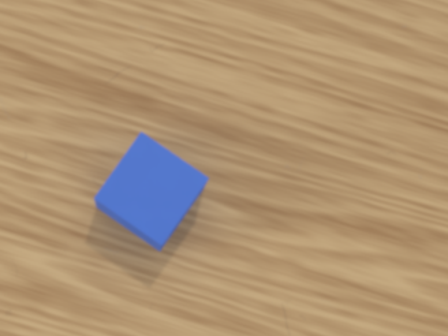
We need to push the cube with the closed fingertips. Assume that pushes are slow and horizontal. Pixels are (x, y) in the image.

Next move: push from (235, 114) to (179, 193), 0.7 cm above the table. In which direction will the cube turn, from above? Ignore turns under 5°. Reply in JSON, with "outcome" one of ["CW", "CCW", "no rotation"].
{"outcome": "CW"}
